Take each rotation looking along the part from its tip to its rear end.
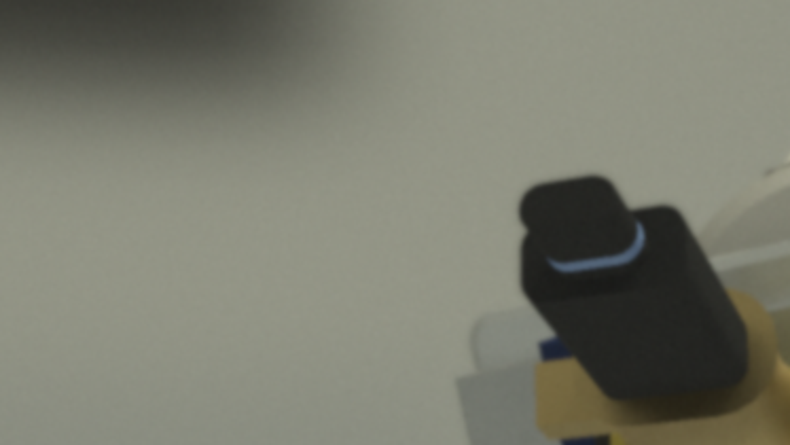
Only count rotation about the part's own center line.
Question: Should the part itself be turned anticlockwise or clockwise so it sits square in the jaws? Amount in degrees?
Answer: 6° anticlockwise
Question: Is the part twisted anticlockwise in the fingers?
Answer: no
